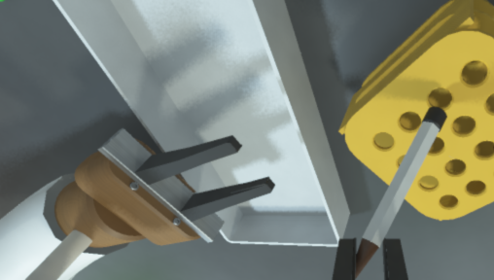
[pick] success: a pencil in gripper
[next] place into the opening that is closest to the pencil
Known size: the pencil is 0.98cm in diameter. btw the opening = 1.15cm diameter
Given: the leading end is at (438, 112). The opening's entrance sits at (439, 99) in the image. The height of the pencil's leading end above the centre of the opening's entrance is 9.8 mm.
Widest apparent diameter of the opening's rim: 24 px
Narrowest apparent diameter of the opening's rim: 21 px
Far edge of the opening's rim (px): (438, 110)
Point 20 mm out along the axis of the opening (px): (437, 122)
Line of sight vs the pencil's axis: 57°
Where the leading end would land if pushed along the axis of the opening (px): (439, 101)
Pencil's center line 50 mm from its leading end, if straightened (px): (431, 182)
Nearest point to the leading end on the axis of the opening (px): (438, 110)
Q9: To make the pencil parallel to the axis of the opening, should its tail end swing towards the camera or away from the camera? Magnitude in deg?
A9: Towards, 24°
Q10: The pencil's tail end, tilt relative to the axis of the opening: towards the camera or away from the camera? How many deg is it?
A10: Away, 24°
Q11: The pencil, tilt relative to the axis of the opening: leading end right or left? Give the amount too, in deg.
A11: Right, 19°
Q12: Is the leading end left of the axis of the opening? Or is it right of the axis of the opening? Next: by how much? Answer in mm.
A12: Left, 0.2 mm
